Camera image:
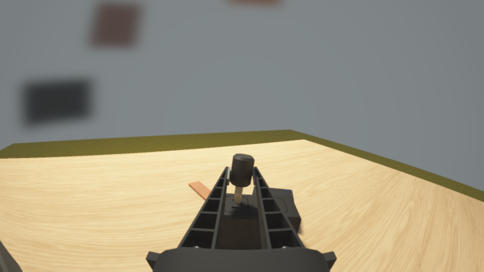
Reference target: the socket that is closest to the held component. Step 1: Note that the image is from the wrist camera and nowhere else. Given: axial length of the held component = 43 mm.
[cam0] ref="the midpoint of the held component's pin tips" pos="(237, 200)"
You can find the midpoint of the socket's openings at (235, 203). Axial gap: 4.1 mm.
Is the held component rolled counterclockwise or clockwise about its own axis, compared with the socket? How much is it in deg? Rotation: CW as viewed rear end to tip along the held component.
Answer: Hard to tell from this view: somewhere between 6.0° clockwise and 24.0° counterclockwise. A closer look or another angle would help.
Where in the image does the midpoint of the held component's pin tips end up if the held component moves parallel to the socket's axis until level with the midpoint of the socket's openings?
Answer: (236, 203)
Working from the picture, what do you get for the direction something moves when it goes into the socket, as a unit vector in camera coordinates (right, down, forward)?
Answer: [-0.06, 0.98, 0.20]
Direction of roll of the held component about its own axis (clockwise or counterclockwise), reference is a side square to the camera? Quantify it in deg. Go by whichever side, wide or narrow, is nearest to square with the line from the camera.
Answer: Hard to tell from this view: probably between 7.0° clockwise and 23.0° counterclockwise. A closer look or another angle would help.
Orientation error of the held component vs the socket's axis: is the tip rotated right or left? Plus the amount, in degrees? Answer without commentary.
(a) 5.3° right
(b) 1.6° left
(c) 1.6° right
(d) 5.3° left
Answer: d
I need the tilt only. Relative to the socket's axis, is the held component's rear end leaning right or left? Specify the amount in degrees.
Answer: 5.3° right
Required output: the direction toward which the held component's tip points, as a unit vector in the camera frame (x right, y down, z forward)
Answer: [-0.15, 0.99, 0.05]
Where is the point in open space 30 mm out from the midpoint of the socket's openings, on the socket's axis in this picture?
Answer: (237, 175)
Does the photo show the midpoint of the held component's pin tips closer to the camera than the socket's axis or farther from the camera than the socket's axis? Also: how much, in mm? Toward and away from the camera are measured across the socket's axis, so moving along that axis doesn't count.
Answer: 0 mm
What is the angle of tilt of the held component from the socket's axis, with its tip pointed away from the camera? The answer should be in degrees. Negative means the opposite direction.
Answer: -8.5
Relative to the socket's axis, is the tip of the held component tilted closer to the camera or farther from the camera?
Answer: Closer
